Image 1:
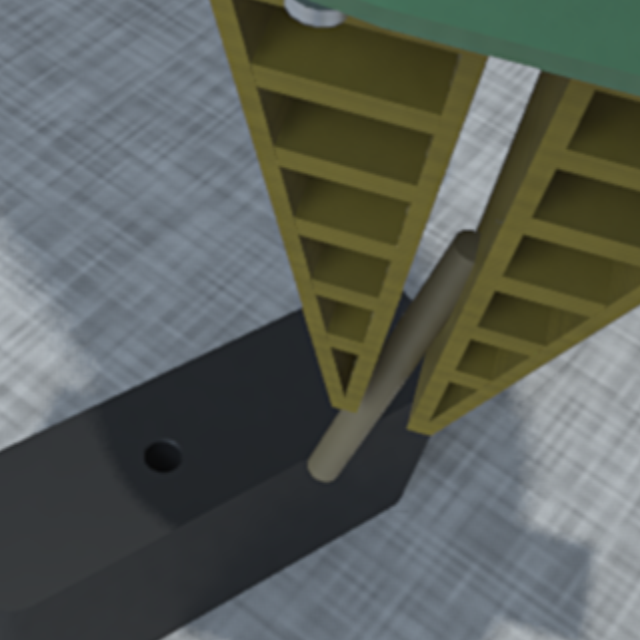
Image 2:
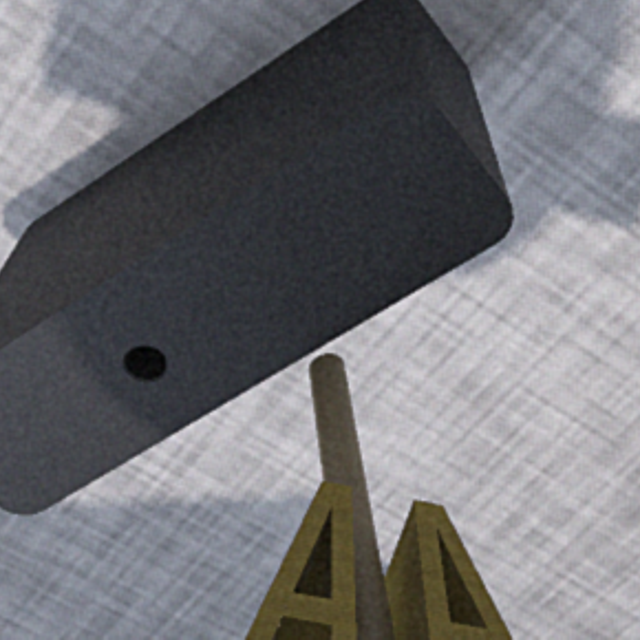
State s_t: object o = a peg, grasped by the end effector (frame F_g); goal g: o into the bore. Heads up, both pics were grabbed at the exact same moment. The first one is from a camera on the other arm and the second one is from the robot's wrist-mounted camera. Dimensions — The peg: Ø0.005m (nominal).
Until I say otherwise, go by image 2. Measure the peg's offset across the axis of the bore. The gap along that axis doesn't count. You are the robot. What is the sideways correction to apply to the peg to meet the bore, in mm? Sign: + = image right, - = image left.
-24.2 mm

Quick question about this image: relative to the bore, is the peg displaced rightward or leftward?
It's displaced rightward.

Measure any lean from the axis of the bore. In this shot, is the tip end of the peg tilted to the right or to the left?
It's tilted to the left.

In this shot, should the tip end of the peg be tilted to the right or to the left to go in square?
It should be tilted to the right.

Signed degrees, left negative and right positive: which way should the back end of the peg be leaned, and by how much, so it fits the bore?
-8.9°
